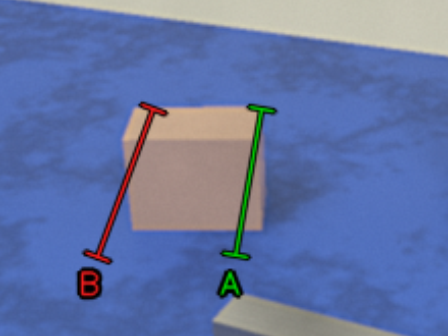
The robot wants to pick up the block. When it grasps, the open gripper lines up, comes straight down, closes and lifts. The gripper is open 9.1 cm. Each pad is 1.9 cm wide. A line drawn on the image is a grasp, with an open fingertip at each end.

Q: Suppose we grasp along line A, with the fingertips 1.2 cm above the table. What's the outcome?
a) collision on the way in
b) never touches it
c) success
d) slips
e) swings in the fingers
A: c
